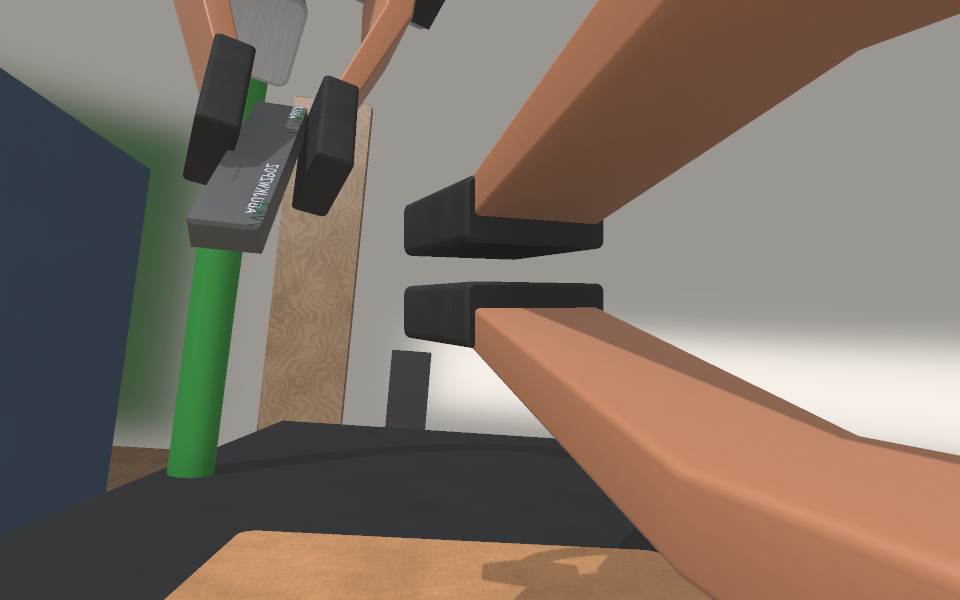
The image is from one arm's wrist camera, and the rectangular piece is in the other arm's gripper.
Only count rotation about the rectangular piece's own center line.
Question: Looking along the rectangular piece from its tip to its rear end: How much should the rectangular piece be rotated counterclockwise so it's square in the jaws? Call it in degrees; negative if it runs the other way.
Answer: -16.3
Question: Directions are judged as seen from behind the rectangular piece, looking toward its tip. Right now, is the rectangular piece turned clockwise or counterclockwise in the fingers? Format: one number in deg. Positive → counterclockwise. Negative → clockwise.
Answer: -16.3
